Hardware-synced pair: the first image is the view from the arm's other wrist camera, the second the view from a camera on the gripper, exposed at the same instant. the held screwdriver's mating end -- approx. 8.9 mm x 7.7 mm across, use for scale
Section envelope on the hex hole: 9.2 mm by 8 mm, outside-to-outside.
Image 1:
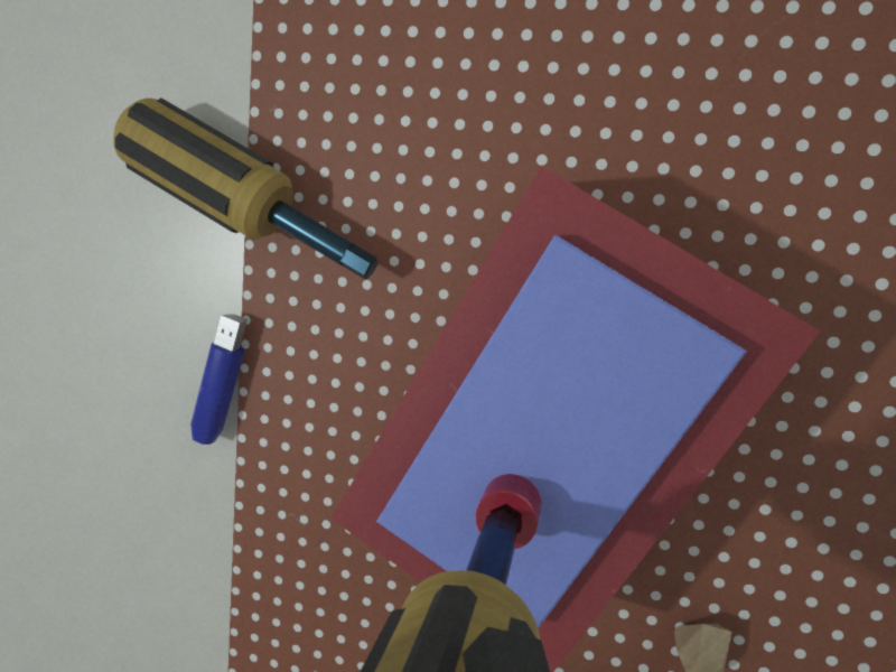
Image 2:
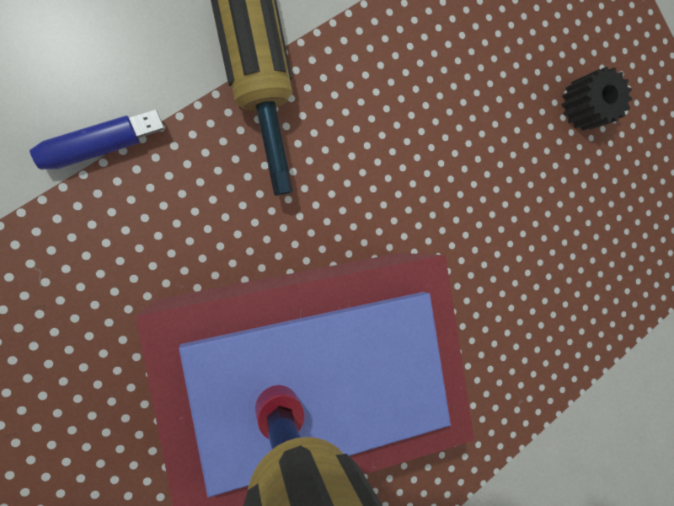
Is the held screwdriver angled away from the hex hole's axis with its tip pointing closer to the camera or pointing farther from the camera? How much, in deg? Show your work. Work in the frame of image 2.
If it were straight, the held screwdriver would be seen about 22° from end-on
It's seen about 23° from end-on
Its tail end leans 23 - 22 = 1° farther from the camera, so its tip points closer to the camera
=> Closer, 1 deg
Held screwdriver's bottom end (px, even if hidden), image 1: [501, 525]
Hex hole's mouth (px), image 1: [505, 520]
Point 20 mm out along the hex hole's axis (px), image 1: [492, 561]
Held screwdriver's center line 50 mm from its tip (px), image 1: [461, 659]
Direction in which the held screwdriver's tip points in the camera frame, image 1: [0.22, -0.16, 0.96]
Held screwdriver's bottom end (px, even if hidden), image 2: [278, 420]
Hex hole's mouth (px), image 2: [281, 418]
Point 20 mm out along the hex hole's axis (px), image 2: [290, 443]
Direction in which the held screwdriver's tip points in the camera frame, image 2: [-0.25, -0.03, 0.97]
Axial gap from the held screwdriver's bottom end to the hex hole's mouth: 1.3 mm
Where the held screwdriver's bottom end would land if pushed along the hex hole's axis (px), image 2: [278, 418]
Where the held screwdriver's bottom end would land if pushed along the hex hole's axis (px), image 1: [502, 523]
